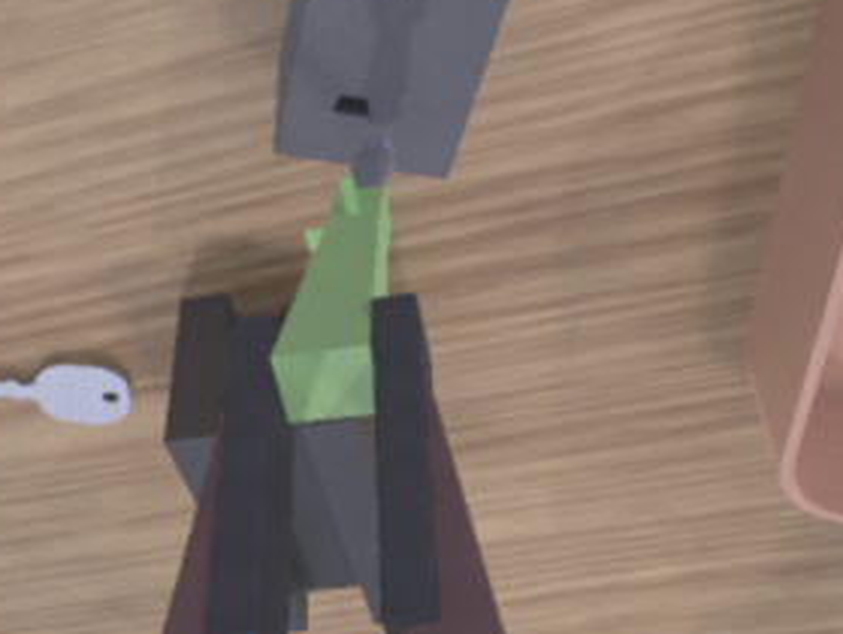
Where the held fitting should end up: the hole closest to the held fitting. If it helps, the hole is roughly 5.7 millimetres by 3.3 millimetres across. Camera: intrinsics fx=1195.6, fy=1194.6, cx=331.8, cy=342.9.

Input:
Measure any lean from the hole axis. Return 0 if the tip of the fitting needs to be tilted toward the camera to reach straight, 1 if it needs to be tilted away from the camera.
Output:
0
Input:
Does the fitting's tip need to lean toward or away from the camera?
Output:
It needs to lean toward the camera.
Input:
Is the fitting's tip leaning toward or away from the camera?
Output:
It's leaning away from the camera.
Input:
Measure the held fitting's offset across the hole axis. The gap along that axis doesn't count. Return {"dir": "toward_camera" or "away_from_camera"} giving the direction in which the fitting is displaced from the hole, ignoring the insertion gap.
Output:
{"dir": "away_from_camera"}
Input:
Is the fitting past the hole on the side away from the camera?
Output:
Yes
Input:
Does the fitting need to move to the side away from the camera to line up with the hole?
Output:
No
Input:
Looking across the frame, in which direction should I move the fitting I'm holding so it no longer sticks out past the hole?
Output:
To the left.
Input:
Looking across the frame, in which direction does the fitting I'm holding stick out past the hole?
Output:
To the right.
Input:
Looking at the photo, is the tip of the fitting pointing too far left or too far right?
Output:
It's pointing too far right.
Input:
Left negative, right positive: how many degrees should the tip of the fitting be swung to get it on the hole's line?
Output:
-5.4°
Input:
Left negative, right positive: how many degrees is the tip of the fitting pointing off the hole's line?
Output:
5.4°
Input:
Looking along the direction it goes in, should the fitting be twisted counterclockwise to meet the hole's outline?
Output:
No.
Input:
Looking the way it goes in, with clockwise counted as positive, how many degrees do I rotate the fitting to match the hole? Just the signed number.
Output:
+23.3
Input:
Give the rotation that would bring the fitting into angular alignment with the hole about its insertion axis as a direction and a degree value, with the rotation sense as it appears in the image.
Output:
clockwise 23.3 deg
